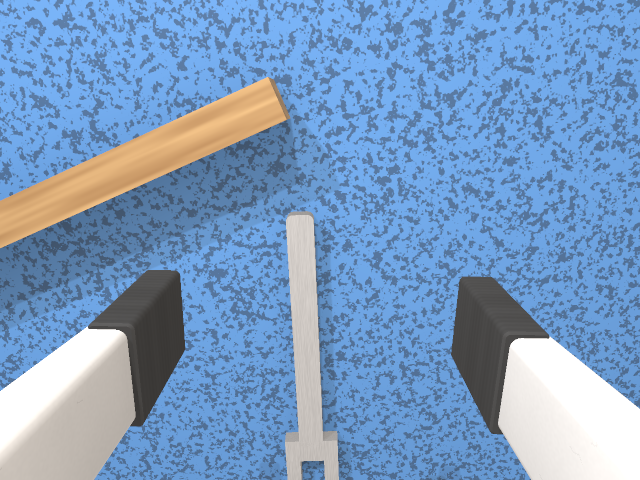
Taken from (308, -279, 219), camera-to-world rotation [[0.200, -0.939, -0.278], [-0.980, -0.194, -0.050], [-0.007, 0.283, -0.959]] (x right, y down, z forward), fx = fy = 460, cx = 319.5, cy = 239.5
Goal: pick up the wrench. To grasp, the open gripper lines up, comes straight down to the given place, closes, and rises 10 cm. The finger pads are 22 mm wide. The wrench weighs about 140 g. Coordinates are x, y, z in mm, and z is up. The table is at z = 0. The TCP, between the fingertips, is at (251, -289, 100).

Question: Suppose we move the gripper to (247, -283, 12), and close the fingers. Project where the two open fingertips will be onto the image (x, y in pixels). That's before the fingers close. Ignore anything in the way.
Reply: (223, 235) and (388, 239)

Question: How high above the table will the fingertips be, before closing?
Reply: 12 mm

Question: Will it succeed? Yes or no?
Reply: No
